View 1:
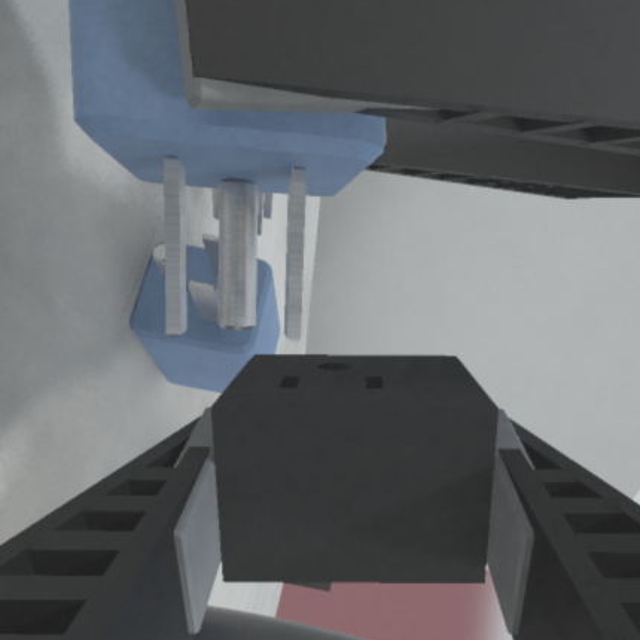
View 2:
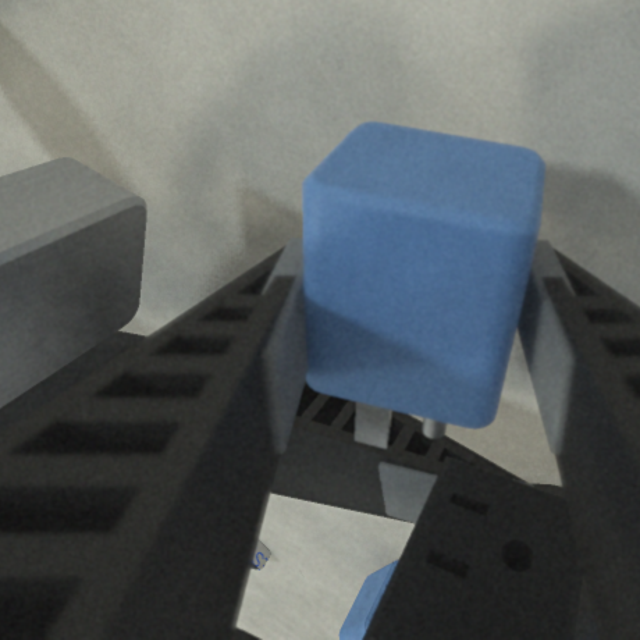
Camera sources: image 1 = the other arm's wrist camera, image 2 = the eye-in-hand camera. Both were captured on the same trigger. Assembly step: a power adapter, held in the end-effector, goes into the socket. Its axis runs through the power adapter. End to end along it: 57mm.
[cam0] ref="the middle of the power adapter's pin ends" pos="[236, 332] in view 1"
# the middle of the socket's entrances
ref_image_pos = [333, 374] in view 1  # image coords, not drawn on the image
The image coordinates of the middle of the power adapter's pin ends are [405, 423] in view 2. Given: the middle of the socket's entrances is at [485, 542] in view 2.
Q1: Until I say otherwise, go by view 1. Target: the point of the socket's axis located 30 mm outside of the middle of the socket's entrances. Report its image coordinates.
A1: [332, 171]

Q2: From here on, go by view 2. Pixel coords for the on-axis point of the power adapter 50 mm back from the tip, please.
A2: [430, 205]

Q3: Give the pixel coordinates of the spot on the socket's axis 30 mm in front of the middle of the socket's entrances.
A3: [503, 419]

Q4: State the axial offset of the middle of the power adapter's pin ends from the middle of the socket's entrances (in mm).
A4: 10.0 mm

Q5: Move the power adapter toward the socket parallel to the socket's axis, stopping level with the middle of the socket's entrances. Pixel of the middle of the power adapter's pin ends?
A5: [404, 458]

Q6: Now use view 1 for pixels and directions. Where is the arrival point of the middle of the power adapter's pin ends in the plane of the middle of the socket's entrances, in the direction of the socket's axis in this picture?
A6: [240, 411]

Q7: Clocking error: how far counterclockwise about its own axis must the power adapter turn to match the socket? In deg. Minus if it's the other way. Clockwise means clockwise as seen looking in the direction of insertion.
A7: -9.7

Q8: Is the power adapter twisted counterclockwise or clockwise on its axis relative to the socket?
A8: counterclockwise

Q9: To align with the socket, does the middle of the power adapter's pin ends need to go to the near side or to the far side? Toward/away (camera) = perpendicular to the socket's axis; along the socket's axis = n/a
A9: far side

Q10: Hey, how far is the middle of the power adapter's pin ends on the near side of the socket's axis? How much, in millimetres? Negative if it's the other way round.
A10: 19.7

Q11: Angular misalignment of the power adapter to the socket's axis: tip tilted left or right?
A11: left

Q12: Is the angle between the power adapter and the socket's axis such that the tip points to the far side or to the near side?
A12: near side

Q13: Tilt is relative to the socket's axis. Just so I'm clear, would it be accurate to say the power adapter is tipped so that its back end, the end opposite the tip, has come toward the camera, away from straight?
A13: No

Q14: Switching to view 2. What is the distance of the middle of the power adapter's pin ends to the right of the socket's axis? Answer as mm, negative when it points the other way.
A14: -17.0

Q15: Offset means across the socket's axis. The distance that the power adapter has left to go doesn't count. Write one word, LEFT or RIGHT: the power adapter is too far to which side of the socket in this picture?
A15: LEFT
